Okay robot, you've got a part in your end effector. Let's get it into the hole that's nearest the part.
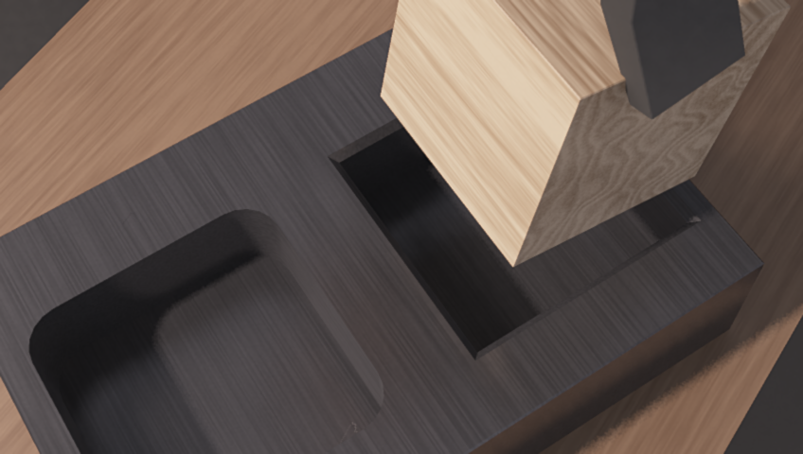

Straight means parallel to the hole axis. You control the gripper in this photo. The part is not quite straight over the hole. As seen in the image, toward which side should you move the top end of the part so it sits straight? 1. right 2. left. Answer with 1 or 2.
2

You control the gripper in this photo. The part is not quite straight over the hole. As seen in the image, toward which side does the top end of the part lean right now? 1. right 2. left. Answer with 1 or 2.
1

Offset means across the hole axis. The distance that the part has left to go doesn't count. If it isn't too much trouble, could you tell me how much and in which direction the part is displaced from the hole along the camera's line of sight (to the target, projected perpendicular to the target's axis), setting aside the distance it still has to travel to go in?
4.9 mm away from the camera

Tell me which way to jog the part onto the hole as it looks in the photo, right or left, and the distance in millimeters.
Left, 4.8 millimeters

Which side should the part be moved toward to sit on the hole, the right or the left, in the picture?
left

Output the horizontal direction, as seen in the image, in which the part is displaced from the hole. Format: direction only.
right

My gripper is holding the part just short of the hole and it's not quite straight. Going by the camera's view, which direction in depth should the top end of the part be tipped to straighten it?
Toward the camera
